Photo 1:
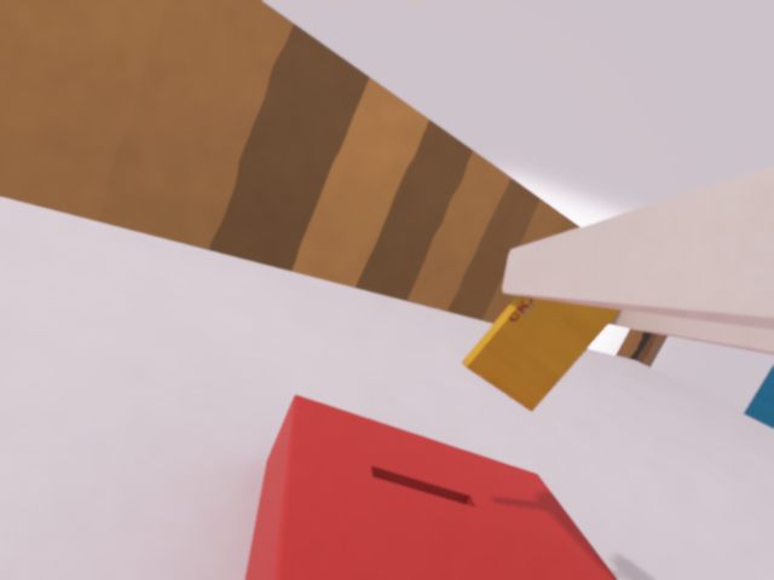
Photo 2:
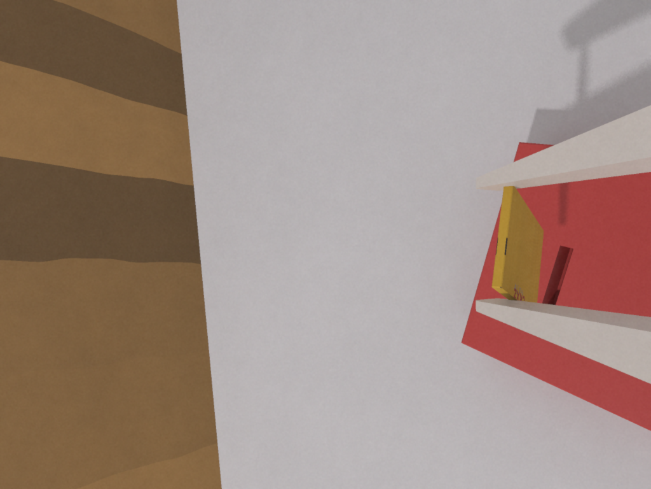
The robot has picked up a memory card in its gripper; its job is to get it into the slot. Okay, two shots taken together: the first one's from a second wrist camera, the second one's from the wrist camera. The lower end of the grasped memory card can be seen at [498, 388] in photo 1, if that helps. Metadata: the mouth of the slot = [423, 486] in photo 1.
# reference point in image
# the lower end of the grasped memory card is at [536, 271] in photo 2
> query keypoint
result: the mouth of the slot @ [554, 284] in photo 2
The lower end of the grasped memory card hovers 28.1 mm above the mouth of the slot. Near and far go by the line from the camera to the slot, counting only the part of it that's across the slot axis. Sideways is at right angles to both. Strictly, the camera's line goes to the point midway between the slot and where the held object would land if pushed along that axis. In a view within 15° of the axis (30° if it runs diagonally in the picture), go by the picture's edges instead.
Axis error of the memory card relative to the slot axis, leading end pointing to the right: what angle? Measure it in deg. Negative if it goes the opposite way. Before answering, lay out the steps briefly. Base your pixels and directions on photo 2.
Leading end at [536, 271]
30 mm back along its center line: [505, 237]
If it were straight, that would be at [492, 270]
The difference has a component of 12.1 px to the right
At about 4.49 px/mm, that's 12.1 / 4.49 = 2.7 mm
Its tail end leans asin(2.7 / 30) = 5° that way, so its leading end points to the left
=> -5

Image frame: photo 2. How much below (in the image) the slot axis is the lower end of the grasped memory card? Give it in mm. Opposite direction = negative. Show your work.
Leading end at [536, 271], slot at [554, 284]
Gap along the axis ≈ 28.1 mm
Pushed straight in, it lands at [564, 272]
Its miss has a component of 11.9 px toward the top of the picture
Scale that way ≈ 3.05 px/mm
Offset = 11.9 / 3.05 = 3.9 mm
=> -3.9

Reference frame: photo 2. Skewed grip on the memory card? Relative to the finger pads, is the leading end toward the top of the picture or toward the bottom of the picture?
Down

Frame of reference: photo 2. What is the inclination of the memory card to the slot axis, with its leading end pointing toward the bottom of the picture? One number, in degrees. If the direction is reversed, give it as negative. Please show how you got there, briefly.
Leading end at [536, 271]
30 mm back along its center line: [505, 237]
If it were straight, that would be at [492, 270]
The difference has a component of 32.7 px toward the top of the picture
At about 4.43 px/mm, that's 32.7 / 4.43 = 7.4 mm
Its tail end leans asin(7.4 / 30) = 14° that way, so its leading end points toward the bottom of the picture
=> 14

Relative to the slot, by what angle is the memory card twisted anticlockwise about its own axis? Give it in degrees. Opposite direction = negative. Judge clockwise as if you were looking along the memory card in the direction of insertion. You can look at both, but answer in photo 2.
15

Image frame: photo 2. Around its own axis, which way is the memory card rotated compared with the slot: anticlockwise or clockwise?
Anticlockwise

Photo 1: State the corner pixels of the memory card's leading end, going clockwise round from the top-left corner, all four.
[460, 362], [526, 406], [531, 412], [465, 367]

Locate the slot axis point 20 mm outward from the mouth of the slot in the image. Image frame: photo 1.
[461, 410]

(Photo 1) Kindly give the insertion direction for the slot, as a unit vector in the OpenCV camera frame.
[-0.40, 0.90, 0.16]

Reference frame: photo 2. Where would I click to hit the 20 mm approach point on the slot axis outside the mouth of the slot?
[535, 285]

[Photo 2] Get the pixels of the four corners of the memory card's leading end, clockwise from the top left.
[535, 231], [543, 231], [536, 315], [527, 314]

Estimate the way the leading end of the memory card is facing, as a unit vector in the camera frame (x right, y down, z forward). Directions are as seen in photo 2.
[0.61, 0.31, 0.73]

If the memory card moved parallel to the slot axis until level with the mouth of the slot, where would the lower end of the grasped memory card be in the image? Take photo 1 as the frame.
[443, 496]

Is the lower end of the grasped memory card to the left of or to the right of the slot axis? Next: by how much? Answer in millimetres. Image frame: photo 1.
4.8 mm right
